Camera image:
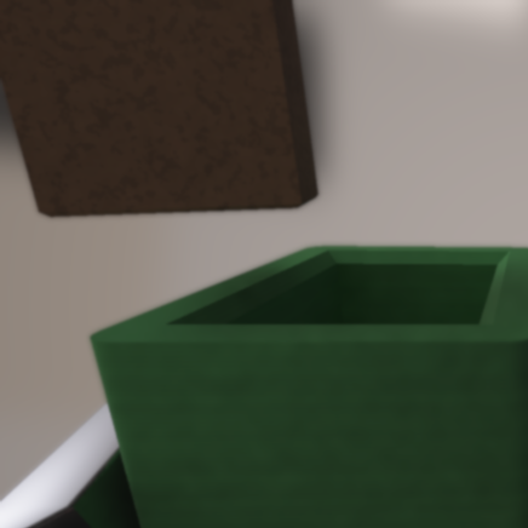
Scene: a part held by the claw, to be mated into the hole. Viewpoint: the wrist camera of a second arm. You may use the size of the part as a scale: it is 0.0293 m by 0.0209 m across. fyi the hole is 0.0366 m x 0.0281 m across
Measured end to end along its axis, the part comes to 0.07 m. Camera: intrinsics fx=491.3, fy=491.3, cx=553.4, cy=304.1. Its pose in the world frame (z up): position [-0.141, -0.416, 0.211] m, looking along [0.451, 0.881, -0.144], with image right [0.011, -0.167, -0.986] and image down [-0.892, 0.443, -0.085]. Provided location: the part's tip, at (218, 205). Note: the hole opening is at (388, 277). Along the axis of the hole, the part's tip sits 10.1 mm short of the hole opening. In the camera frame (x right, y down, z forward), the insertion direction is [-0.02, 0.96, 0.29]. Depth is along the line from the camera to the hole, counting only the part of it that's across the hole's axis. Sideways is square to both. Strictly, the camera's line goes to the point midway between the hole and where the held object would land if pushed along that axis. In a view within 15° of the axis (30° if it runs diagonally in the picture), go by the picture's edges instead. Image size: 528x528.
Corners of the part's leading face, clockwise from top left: (50, 217), (161, 202), (315, 198), (297, 209)
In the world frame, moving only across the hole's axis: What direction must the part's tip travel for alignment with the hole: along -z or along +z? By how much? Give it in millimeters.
-z, 18.4 mm
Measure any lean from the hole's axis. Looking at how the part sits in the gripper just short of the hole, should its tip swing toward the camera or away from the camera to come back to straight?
Its tip should swing 2° away from the camera.
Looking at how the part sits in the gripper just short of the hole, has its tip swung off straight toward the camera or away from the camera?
Its tip has swung 2° toward the camera.
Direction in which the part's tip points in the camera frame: [0.02, 0.97, 0.26]
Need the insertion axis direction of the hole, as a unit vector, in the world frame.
[-0.73, 0.68, -0.11]
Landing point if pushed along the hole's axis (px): (233, 285)
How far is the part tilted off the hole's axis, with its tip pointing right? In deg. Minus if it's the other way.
1
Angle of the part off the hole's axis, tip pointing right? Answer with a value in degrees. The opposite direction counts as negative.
1
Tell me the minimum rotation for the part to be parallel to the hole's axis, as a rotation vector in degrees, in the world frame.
[1, 1, -2]
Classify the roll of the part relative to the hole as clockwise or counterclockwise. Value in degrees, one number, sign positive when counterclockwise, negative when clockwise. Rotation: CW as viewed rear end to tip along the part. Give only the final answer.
19
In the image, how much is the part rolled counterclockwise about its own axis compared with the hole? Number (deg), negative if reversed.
19
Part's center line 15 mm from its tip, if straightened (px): (195, 71)
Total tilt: 2°
